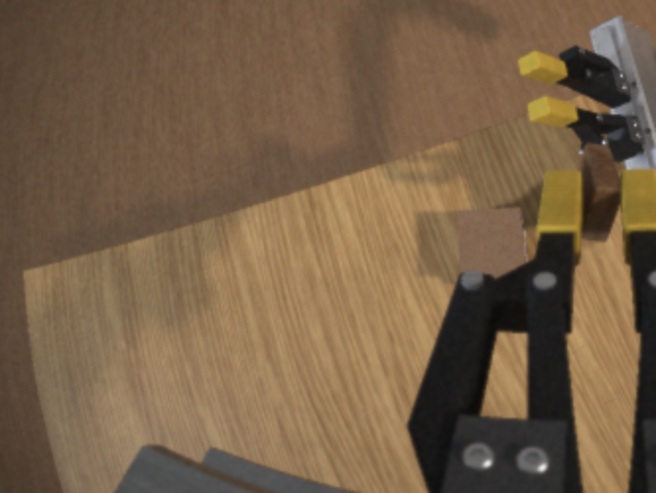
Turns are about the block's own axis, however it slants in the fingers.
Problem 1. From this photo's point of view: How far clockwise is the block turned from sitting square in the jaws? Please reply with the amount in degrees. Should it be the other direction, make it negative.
17
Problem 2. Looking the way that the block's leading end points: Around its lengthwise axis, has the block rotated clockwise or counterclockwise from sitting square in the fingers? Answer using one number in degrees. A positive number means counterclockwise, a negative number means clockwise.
-17
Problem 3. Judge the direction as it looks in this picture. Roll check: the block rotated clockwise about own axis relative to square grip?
yes
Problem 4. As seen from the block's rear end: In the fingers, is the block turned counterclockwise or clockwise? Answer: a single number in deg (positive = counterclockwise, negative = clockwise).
-17
